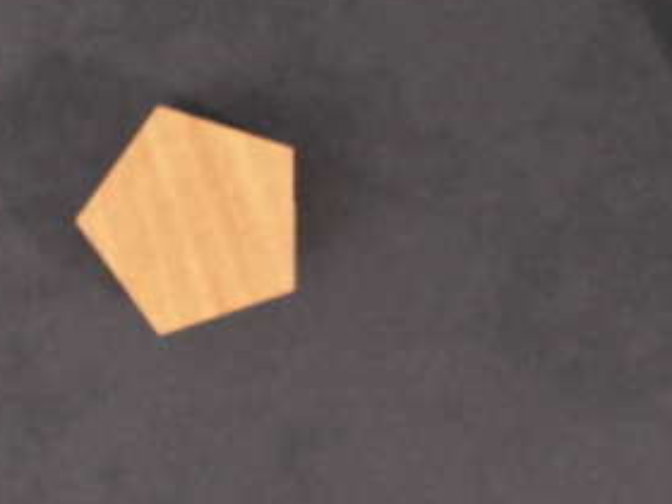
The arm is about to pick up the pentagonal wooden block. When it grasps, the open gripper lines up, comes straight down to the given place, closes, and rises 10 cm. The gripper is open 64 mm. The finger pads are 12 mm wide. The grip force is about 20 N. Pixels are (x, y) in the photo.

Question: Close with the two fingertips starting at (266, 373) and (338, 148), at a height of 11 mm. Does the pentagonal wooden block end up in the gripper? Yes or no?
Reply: No
